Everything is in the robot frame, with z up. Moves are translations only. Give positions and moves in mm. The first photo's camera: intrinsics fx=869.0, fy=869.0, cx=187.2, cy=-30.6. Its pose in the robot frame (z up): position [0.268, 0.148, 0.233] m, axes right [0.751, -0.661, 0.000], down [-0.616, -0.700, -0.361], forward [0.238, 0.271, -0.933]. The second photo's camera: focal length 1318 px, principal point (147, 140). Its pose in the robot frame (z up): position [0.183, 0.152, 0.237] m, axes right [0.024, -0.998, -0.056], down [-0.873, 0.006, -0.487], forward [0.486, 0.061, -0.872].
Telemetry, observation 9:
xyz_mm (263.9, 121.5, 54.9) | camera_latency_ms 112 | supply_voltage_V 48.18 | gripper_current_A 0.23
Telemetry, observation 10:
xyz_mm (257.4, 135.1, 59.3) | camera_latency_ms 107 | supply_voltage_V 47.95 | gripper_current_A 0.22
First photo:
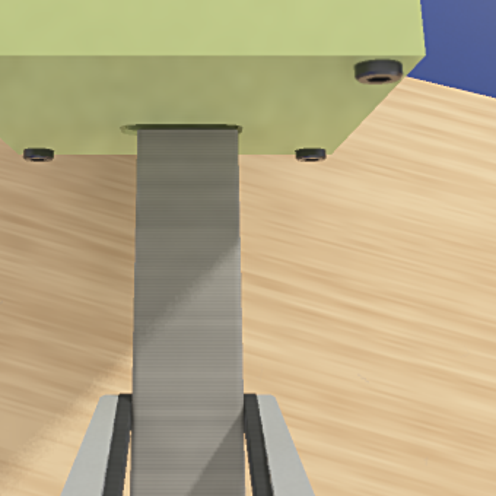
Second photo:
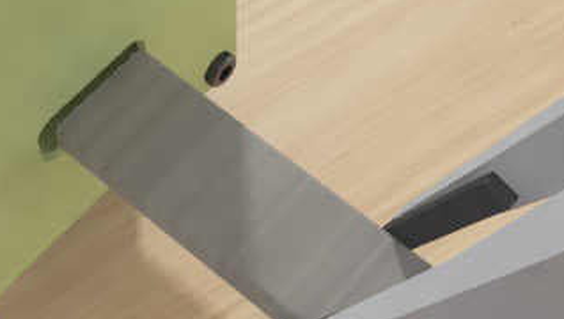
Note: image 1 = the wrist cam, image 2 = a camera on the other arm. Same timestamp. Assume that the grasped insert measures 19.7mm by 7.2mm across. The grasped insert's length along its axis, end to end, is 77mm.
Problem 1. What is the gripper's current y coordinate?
135.1
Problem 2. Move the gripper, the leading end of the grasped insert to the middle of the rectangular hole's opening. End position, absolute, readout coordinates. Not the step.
(256.6, 136.0, 59.2)
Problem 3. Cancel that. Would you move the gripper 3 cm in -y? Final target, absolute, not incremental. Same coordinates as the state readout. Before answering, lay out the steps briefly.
Now at (257.4, 135.1, 59.3)
Move by (0.0, -30.0, 0.0)
x: 257.4 + 0.0 = 257.4
y: 135.1 - 30.0 = 105.1
z: 59.3 + 0.0 = 59.3
So: (257.4, 105.1, 59.3)
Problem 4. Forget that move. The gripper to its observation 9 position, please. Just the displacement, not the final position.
(6.5, -13.6, -4.4)
